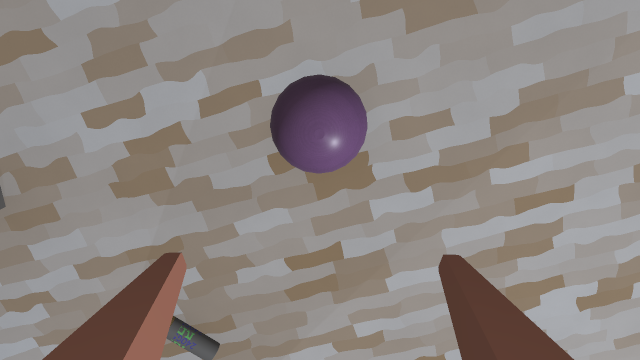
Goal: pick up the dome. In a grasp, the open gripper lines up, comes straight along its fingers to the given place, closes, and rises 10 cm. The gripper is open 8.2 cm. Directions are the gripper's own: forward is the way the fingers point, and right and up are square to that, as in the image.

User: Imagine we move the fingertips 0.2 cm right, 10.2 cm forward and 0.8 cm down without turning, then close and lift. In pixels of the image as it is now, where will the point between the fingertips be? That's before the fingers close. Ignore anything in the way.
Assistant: [318, 126]

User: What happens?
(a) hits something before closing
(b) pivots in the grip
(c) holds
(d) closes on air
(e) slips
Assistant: c

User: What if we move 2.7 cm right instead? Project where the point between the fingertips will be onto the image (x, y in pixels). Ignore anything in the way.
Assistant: [397, 260]
